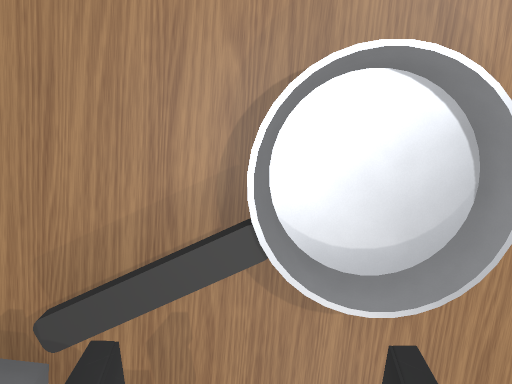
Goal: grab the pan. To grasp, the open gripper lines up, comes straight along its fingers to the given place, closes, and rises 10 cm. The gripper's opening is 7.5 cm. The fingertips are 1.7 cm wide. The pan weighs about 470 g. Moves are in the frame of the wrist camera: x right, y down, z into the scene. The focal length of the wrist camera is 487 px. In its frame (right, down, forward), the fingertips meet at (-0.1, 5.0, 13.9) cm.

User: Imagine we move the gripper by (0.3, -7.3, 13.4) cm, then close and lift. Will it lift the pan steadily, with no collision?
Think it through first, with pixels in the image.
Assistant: Open fingertips: (193, 150) and (326, 152)
Their height above the table: 1.3 cm
Way in: clear.
The fingers overlap it by 2.6 cm from their tips.
Width at the pads: 1.2 cm
Once gripped, the pads press on it about 10° from head-on.
Weight: about 470 g
Center of mass: (358, 187)
That's more twist than the pads can resist.
Answer: No.

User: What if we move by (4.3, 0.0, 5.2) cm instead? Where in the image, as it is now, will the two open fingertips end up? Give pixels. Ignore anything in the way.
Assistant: (267, 317) and (458, 320)

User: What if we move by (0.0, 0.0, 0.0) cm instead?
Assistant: (121, 364) and (384, 368)

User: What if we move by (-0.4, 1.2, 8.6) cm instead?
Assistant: (163, 325) and (326, 327)

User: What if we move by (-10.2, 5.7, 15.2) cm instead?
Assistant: (20, 370) and (146, 372)

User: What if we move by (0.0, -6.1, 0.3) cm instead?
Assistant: (124, 152) and (382, 156)

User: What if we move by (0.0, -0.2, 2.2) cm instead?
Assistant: (140, 334) and (366, 337)

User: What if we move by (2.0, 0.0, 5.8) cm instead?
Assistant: (211, 313) and (395, 316)

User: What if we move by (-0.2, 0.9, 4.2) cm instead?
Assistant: (146, 348) and (348, 351)
